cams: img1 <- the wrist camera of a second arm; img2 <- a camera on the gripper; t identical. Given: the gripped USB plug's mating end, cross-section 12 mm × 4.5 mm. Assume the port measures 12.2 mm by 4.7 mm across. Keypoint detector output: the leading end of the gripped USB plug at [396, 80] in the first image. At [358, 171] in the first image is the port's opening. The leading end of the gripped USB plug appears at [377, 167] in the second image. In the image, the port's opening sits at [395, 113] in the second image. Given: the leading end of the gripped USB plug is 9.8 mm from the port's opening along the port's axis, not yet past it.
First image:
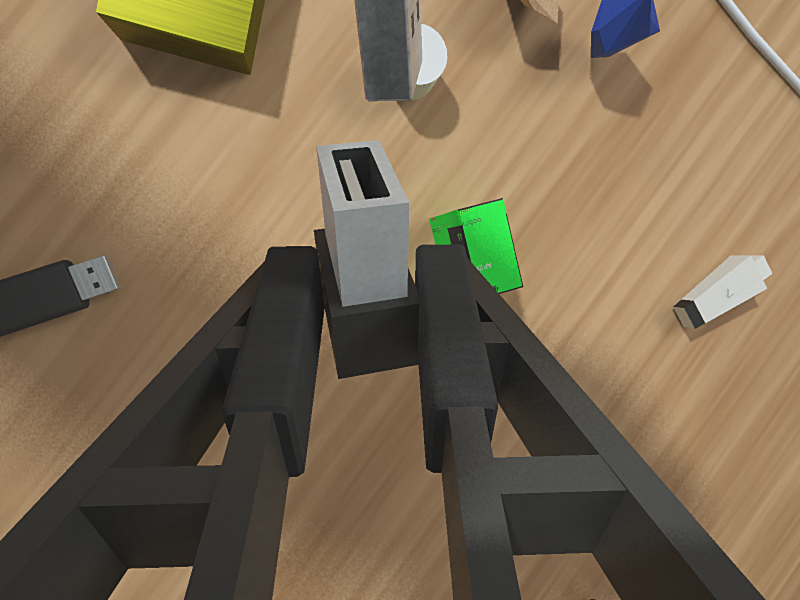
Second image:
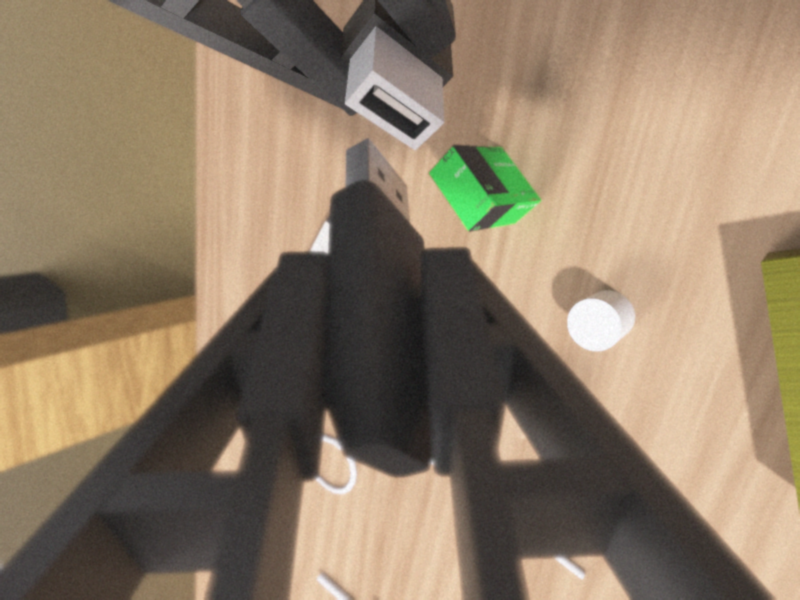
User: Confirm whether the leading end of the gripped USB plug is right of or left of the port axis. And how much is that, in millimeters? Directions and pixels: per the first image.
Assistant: Right, 4.2 mm

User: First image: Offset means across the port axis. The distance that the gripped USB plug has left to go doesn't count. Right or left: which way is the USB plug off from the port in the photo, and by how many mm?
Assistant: Right, 4.2 mm

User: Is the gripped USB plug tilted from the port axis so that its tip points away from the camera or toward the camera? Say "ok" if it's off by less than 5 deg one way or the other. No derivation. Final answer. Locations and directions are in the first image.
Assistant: ok

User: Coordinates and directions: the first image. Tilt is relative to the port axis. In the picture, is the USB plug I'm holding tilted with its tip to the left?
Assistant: No

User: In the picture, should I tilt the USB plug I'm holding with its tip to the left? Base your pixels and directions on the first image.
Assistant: Yes

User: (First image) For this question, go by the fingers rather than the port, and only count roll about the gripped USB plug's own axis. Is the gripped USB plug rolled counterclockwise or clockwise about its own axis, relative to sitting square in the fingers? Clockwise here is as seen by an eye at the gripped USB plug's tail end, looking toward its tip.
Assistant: Counterclockwise

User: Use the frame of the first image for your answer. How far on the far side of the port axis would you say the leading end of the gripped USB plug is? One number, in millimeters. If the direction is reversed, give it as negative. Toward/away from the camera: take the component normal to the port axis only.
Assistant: 0.7

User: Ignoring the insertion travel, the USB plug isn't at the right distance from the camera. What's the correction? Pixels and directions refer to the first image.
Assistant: Bring it closer to the camera.

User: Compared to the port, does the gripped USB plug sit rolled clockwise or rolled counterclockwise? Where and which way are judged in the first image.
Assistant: Clockwise
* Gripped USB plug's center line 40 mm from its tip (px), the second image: [385, 388]
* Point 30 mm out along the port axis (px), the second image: [390, 250]
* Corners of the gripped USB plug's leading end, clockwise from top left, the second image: [344, 149], [368, 136], [407, 185], [385, 196]
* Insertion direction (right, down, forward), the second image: [0.01, -0.83, 0.55]
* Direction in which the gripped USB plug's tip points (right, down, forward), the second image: [-0.06, -0.81, 0.58]
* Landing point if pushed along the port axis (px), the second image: [379, 129]
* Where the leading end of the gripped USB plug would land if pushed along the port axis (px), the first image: [396, 168]
